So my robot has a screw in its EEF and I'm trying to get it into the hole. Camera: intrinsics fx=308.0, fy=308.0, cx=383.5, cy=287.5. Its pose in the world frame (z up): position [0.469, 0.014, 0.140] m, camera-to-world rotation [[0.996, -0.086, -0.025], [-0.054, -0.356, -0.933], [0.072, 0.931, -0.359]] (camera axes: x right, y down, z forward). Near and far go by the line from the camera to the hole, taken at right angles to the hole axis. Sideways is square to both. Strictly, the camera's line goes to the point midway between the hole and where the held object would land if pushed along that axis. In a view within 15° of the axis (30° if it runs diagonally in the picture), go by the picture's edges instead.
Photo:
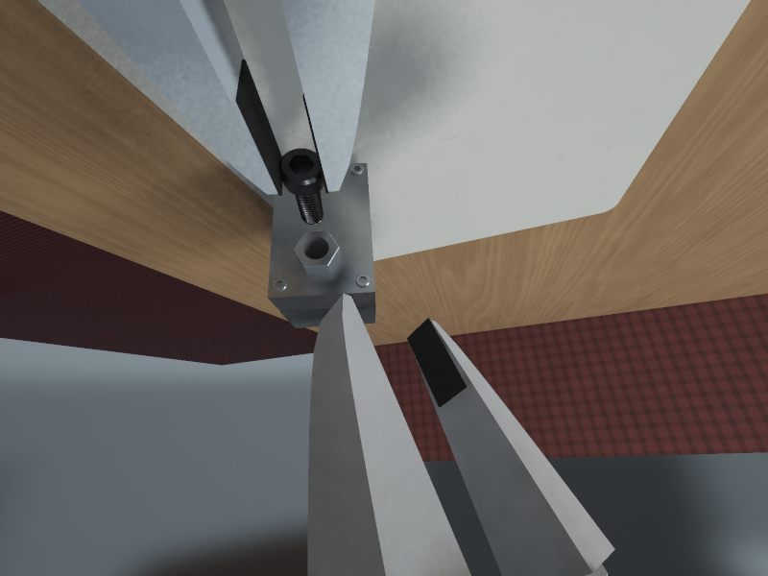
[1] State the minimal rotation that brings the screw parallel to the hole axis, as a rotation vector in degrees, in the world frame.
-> [-4, 0, 4]
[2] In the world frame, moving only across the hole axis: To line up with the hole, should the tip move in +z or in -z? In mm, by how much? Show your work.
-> Move right ≈ -3.1 mm, along [0.96, -0.08, -0.28]
Move away from the camera ≈ -12.2 mm, along [-0.28, 0.02, -0.96]
z: -3.1 × -0.28 + -12.2 × -0.96 = 12.6 mm
=> 12.6 mm +z
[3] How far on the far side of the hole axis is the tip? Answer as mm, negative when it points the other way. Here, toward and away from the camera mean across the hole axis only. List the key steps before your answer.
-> Tip at (312, 215), hole at (316, 248)
Gap along the axis ≈ 7.2 mm
Pushed straight in, it lands at (315, 224)
Its miss has a component of 22.8 px away from the camera
Scale that way ≈ 1.87 px/mm
Offset = 22.8 / 1.87 = 12.2 mm
=> 12.2
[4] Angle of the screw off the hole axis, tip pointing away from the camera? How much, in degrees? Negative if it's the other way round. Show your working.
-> If it were straight, the screw would be seen about 36° from end-on
It's seen about 31° from end-on
Its back end leans 36 - 31 = 5° towards the camera, so its tip points away from the camera
=> 5
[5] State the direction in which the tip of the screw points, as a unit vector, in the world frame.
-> [-0.15, -0.99, -0.07]
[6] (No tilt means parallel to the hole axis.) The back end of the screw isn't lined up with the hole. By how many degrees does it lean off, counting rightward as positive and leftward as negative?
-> +3°
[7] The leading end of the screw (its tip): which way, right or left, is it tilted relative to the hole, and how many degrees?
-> Left, 3°
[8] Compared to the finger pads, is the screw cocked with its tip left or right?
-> left
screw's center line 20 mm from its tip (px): (306, 188)
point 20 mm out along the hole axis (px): (307, 223)
